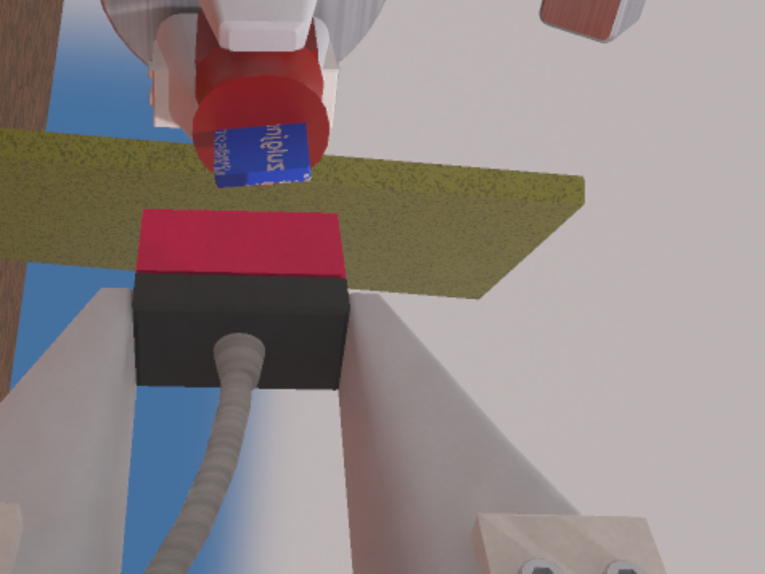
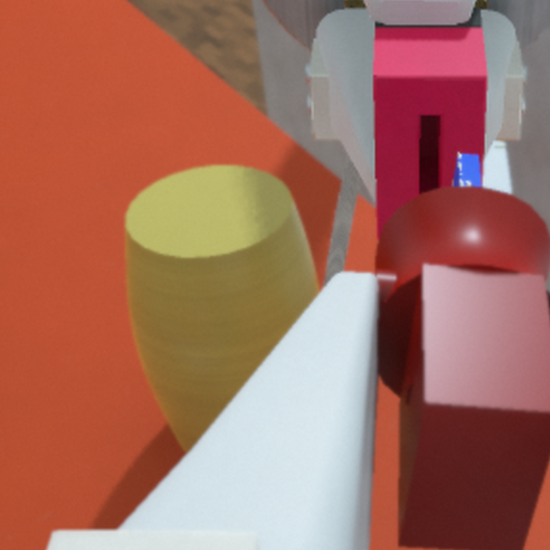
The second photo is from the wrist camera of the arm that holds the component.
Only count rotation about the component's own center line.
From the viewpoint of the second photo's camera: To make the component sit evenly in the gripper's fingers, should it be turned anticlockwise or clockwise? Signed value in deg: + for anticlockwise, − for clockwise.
7

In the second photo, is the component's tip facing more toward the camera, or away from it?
Away
